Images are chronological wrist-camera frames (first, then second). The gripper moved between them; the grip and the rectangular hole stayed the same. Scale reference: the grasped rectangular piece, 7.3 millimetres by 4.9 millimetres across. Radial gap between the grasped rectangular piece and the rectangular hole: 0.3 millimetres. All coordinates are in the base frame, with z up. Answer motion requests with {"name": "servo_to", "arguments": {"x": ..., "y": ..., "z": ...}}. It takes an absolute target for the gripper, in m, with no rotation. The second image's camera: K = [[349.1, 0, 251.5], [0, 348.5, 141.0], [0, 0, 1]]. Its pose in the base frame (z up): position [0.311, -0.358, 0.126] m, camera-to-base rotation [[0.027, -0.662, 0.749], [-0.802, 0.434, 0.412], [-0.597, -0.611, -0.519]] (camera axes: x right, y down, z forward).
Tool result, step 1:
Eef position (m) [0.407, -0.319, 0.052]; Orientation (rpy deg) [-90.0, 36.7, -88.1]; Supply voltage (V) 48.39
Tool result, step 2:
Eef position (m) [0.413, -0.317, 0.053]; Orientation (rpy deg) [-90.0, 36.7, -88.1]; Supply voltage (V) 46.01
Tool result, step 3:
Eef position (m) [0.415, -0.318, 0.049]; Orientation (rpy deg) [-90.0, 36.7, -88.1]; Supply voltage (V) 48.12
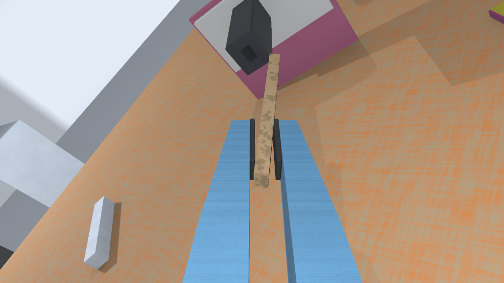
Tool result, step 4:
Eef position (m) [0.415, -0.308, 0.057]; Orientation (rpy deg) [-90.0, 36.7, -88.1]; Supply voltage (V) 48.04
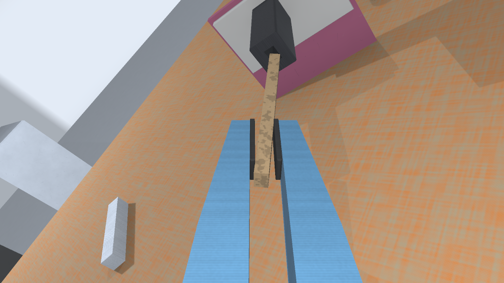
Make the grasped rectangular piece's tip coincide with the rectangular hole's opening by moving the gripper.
{"name": "servo_to", "arguments": {"x": 0.423, "y": -0.307, "z": 0.056}}
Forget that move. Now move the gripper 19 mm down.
{"name": "servo_to", "arguments": {"x": 0.415, "y": -0.308, "z": 0.038}}
